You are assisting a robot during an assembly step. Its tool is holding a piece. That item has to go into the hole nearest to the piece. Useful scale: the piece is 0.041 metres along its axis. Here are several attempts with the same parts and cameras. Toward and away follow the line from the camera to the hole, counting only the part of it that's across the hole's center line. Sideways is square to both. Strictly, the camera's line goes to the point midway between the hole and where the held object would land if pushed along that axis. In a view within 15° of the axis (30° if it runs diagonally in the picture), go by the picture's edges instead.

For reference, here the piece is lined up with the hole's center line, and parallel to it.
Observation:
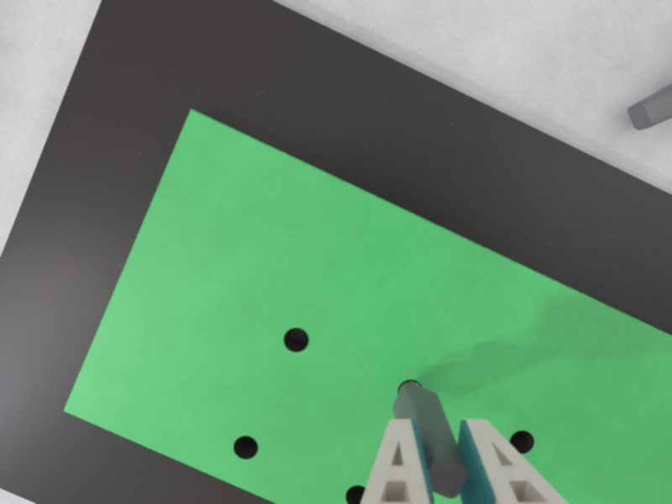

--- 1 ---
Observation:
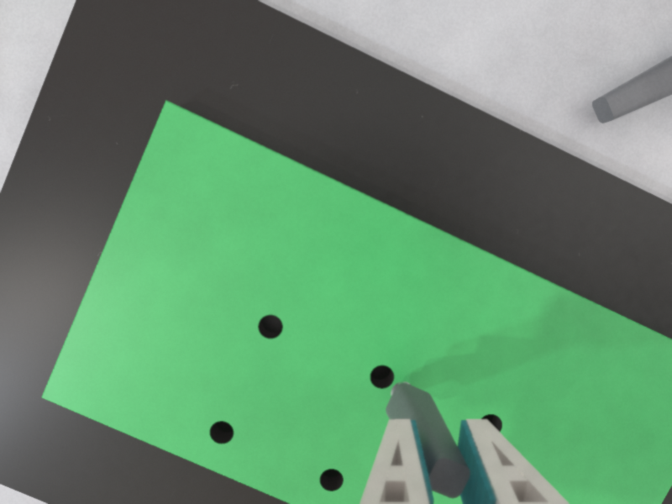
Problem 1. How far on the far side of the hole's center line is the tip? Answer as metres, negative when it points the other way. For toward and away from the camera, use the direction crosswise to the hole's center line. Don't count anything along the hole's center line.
0.0047

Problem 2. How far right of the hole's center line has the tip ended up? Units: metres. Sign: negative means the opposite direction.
0.0042

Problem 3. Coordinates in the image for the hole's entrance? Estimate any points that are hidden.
(382, 376)

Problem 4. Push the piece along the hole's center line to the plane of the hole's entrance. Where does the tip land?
(399, 386)

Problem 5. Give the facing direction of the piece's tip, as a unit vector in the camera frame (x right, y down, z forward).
[-0.07, -0.10, 0.99]

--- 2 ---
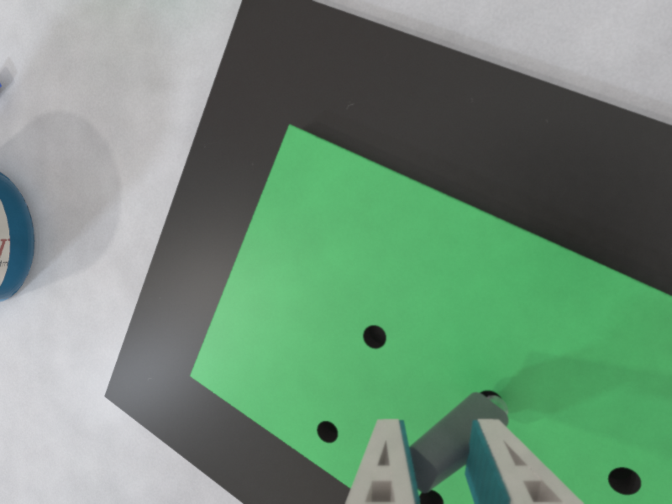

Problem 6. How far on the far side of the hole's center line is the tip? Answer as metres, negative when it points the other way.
0.0001

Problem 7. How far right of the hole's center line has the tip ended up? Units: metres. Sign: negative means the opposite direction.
0.0018

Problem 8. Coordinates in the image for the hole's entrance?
(489, 403)

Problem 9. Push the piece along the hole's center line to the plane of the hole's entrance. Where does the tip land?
(495, 404)

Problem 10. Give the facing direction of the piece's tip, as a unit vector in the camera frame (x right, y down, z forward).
[0.67, -0.04, 0.74]

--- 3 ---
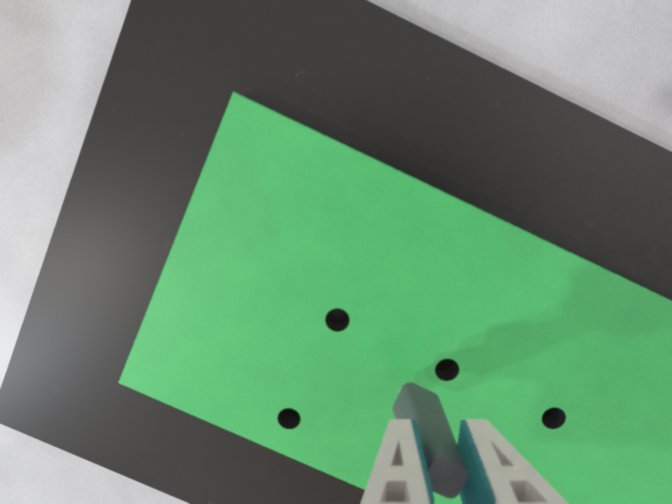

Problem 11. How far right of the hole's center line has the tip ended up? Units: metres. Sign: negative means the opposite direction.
-0.0127

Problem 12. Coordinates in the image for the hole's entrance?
(447, 369)

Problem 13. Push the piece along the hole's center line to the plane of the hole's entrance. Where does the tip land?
(407, 382)

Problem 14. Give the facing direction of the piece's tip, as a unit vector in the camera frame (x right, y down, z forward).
[0.00, -0.10, 1.00]

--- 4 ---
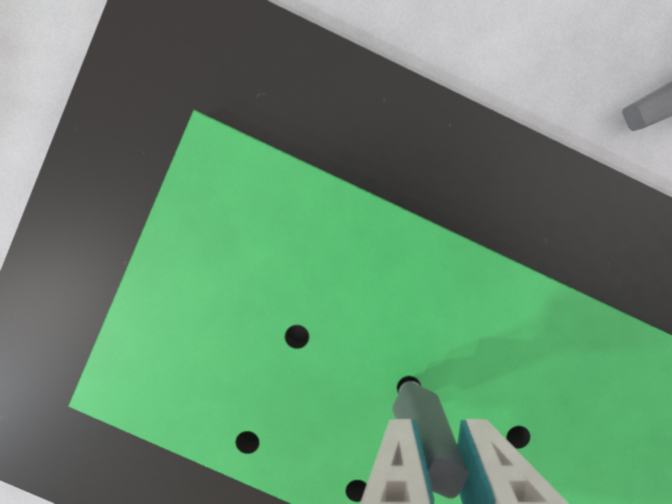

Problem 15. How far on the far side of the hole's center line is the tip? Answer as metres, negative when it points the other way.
0.0002

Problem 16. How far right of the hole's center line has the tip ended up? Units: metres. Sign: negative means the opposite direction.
-0.0001

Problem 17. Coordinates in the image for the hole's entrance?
(408, 387)

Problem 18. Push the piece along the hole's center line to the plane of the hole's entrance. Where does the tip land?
(408, 388)

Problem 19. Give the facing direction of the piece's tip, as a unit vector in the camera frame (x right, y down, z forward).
[0.00, -0.10, 1.00]

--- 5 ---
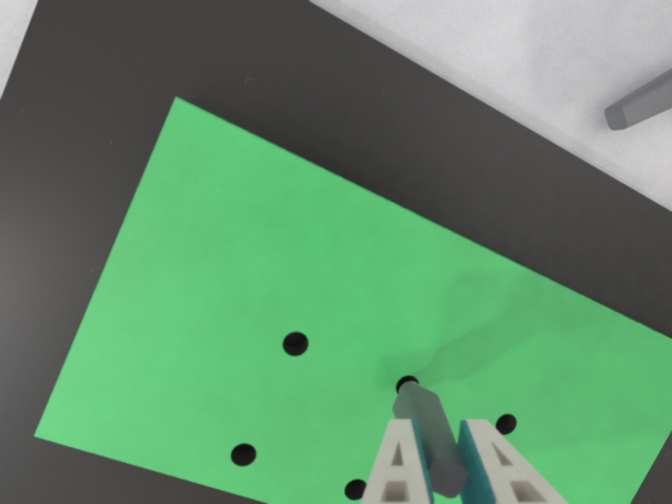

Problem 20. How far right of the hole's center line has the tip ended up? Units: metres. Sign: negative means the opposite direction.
-0.0002

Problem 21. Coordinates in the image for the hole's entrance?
(407, 386)

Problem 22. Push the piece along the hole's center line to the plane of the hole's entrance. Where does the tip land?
(407, 387)

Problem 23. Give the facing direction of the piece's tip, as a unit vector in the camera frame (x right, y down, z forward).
[0.00, -0.10, 1.00]

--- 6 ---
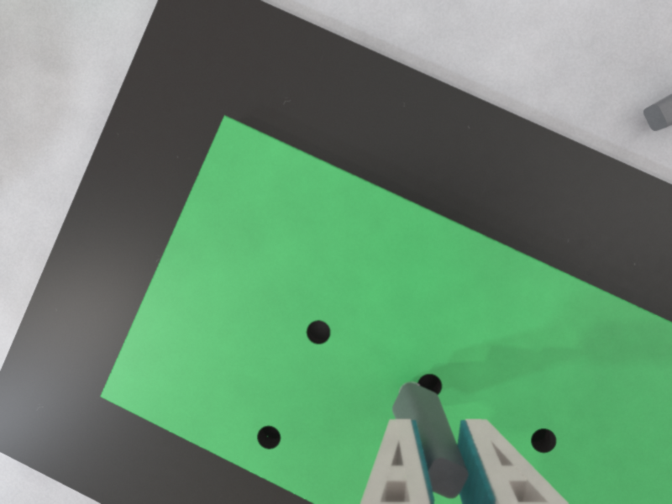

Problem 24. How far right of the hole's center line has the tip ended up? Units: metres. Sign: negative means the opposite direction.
-0.0060

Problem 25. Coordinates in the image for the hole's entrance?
(429, 385)

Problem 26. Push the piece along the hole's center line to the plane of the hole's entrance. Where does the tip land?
(409, 388)

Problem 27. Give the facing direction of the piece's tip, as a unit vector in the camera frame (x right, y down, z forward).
[0.00, -0.10, 1.00]

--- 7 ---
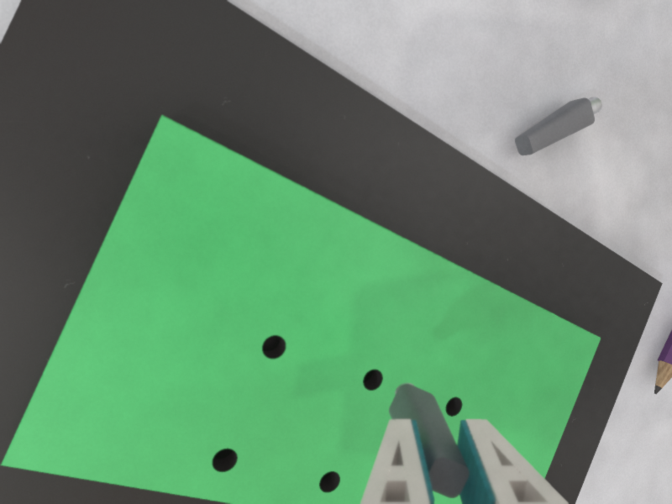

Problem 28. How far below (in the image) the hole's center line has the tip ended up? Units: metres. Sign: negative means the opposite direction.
-0.0033

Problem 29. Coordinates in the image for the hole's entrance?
(373, 379)

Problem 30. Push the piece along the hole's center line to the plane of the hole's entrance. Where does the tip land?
(376, 369)

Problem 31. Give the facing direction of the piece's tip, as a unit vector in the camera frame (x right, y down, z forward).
[-0.04, -0.08, 1.00]
